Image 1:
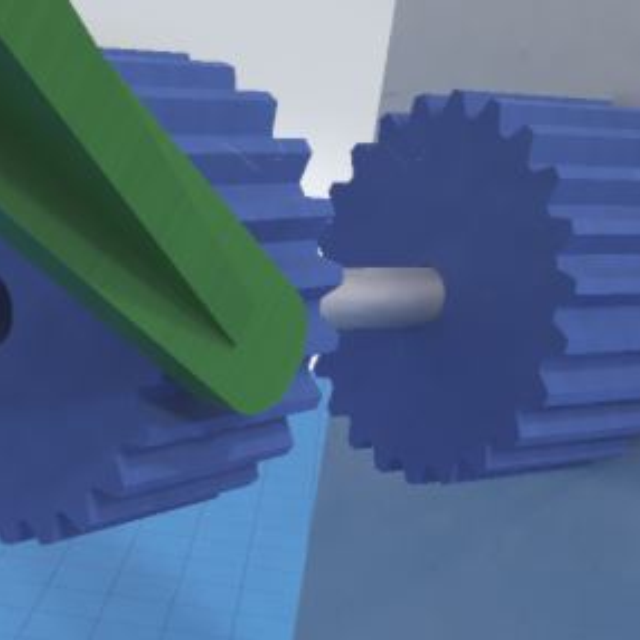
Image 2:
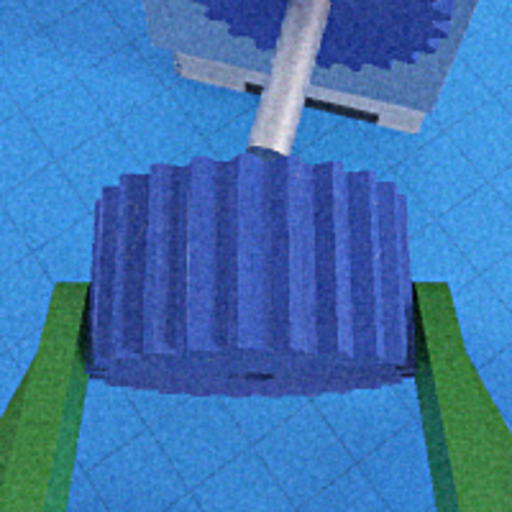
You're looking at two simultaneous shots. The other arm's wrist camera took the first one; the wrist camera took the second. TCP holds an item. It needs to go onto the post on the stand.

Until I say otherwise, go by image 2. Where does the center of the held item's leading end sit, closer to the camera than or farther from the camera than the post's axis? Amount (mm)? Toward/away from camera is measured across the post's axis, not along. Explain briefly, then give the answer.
Image 2: leading end at (251, 208), post at (266, 155)
Image 1: leading end at (166, 289), post at (235, 302)
Let g be the gap along the axis, d the offset away from image 2's camera, and s the offset to the right in image 2
s ≈ -0.1 mm
In image 2 it looks 6.7 mm out along the axis: 0.94 g + 0.35 d = 6.7
In image 1 it looks -1.3 mm across the axis (down is positive): 0.95 d + 0.3 s = -1.3
Solving: g = 7.6 mm, d = -1.3 mm
So: Closer, 1.3 mm
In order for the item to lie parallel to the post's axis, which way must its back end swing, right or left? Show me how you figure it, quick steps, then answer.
Leading end at (251, 208)
20 mm back along its center line: (251, 374)
If it were straight, that would be at (206, 368)
The difference has a component of 45.1 px right
At about 8.7 px/mm, that's 45.1 / 8.7 = 5.2 mm
Its back end leans asin(5.2 / 20) = 15° that way, so its leading end points left
So: Left
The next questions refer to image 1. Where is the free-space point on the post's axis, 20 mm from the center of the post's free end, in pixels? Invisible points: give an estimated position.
(40, 308)
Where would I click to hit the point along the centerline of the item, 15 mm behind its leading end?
(39, 303)
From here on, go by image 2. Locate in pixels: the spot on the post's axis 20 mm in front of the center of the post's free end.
(224, 307)
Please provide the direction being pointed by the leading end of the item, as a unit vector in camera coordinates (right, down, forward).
[0.00, -0.93, 0.37]
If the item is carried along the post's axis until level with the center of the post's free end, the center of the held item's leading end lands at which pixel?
(267, 151)
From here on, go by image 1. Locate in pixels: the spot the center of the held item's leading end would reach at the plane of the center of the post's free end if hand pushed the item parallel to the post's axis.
(237, 287)
